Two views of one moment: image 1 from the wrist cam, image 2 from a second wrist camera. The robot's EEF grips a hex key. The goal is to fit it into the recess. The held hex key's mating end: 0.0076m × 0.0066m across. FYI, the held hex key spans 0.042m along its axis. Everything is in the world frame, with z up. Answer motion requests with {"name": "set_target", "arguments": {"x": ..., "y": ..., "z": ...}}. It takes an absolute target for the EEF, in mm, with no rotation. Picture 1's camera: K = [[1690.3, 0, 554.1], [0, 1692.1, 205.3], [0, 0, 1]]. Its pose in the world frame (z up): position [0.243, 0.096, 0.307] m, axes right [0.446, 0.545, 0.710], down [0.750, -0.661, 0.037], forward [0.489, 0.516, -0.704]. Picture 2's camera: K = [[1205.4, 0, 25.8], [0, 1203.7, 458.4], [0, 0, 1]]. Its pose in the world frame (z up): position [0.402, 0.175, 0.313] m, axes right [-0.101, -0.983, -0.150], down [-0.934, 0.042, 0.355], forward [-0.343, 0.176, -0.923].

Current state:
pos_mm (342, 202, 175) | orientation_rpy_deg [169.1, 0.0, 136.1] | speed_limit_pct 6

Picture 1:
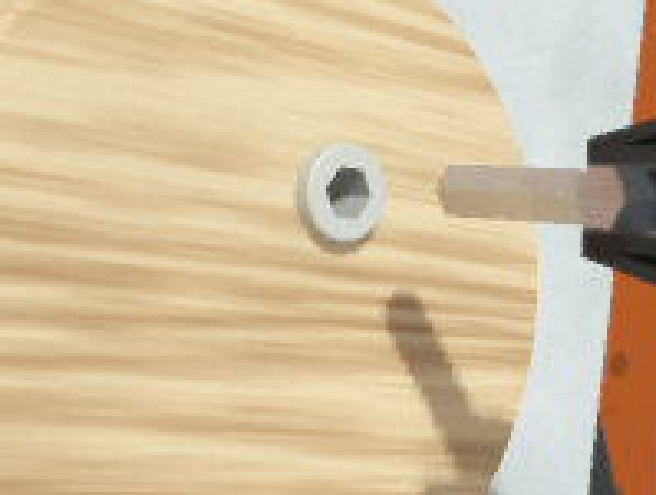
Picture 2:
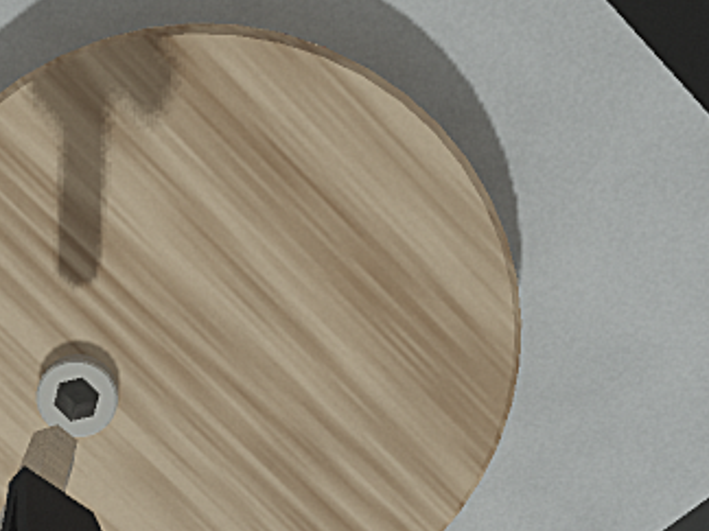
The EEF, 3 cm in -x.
{"name": "set_target", "arguments": {"x": 312, "y": 202, "z": 175}}

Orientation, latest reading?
[169.1, 0.0, 136.1]
